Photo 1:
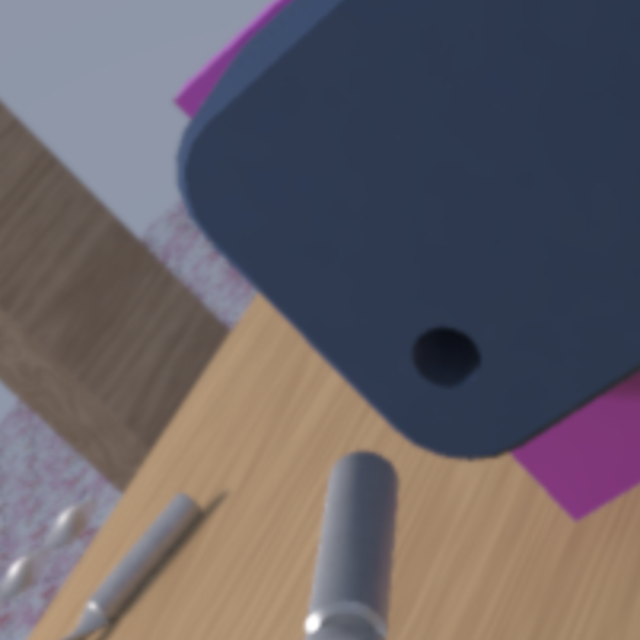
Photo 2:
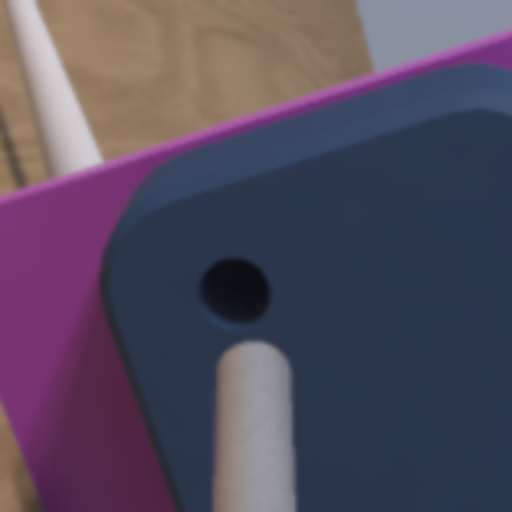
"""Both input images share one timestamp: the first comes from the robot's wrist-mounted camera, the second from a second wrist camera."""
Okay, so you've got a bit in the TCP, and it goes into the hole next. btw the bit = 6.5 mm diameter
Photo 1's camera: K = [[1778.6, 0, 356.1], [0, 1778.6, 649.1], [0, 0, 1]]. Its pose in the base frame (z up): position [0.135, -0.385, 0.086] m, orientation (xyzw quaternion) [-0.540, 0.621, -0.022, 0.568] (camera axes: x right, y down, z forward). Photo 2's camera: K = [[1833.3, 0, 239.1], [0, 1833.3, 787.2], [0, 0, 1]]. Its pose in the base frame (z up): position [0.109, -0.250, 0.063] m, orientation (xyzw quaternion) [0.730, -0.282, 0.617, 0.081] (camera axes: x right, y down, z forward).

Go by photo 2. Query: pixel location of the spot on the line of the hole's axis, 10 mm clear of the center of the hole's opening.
[226, 323]

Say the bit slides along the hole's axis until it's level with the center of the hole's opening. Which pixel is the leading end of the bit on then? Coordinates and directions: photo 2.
[272, 285]

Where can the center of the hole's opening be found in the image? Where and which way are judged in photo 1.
[446, 357]

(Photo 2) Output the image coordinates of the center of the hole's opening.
[234, 293]

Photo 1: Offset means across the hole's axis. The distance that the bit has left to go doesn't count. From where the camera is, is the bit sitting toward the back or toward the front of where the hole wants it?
front

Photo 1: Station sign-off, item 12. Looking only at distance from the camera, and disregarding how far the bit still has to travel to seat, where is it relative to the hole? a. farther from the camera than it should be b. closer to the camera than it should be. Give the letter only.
b

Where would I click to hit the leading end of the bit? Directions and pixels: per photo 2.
[253, 371]

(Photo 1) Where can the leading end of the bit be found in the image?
[364, 479]

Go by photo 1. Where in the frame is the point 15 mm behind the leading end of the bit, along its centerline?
[355, 557]

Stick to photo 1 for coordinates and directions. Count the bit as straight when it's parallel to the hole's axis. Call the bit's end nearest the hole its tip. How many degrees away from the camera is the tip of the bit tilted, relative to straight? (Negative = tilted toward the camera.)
12°

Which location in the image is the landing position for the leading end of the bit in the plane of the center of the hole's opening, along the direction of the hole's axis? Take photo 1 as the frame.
[423, 329]

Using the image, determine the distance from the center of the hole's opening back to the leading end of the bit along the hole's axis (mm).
27

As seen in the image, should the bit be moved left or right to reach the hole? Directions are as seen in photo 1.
Right

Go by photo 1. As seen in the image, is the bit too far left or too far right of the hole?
Too far left

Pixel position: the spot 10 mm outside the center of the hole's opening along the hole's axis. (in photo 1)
[427, 409]

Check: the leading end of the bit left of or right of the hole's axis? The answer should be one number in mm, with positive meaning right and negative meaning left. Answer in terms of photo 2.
4
